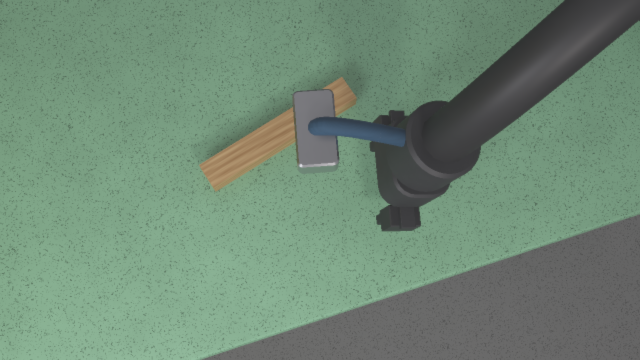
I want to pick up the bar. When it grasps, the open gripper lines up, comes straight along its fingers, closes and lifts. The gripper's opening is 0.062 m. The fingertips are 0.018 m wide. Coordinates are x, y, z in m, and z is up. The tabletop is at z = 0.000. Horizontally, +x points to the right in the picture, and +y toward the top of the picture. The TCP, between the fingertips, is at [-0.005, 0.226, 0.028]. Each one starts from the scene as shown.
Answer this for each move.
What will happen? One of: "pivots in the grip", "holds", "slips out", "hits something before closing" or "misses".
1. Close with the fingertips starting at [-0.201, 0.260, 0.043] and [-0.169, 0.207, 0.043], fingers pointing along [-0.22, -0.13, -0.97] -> misses
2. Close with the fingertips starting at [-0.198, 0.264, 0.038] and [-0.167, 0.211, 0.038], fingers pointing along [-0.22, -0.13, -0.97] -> misses
